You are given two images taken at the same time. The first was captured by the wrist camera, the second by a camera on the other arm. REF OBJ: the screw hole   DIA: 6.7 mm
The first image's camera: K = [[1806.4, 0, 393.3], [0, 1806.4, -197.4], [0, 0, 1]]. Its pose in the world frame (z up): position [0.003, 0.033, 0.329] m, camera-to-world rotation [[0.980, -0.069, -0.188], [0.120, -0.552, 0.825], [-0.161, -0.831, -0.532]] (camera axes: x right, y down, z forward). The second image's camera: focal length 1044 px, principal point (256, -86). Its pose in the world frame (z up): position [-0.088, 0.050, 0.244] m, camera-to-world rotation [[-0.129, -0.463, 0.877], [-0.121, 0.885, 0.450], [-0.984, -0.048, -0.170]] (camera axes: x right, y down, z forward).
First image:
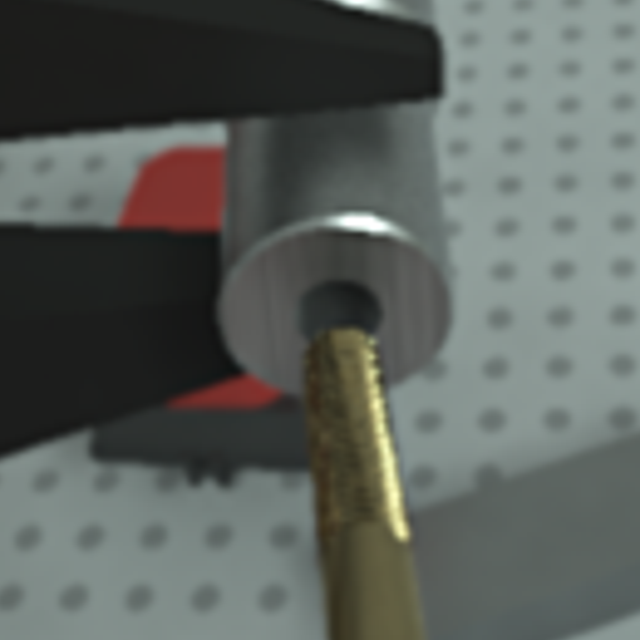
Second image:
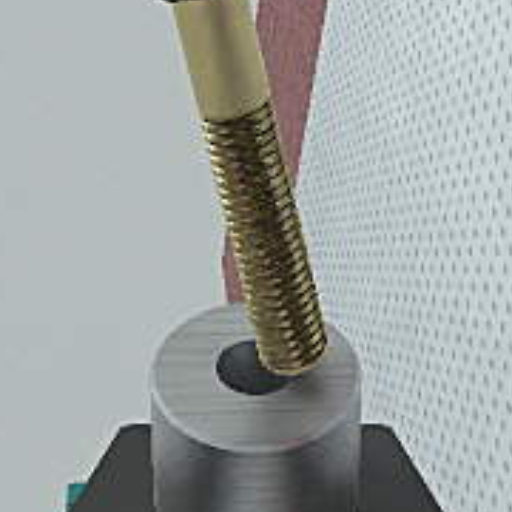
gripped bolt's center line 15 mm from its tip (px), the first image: (356, 483)
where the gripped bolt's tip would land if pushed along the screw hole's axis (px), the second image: (294, 365)
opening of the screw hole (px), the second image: (255, 366)
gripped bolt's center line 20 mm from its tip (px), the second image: (242, 136)
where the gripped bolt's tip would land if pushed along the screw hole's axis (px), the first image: (340, 348)
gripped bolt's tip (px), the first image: (340, 361)
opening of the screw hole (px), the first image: (338, 315)
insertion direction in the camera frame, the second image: [0.00, 0.96, 0.28]
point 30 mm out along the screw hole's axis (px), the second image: (255, 33)
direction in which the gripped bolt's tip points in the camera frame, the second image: [0.21, 0.95, 0.24]
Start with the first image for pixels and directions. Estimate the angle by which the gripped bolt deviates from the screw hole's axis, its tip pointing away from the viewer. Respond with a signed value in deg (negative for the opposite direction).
+12
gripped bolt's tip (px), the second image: (294, 352)
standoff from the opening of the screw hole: 1.4 mm
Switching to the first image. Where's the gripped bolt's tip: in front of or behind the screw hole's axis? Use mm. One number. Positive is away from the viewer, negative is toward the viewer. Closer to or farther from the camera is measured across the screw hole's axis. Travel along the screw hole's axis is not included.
+3.2
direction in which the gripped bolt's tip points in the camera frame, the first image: [-0.10, -0.24, 0.96]
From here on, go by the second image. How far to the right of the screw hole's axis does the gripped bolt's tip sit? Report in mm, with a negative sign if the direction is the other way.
+3.2
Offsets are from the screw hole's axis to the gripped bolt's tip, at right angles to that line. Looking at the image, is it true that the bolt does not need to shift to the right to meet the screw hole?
Yes
